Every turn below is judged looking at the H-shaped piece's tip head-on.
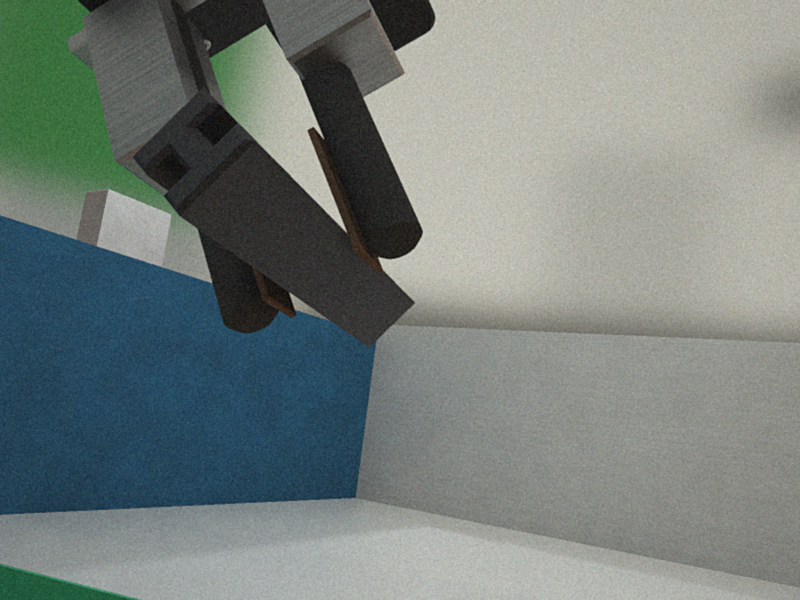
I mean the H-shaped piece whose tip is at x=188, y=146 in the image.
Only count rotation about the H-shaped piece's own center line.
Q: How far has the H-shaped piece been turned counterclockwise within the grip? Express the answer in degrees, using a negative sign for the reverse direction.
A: +19.3
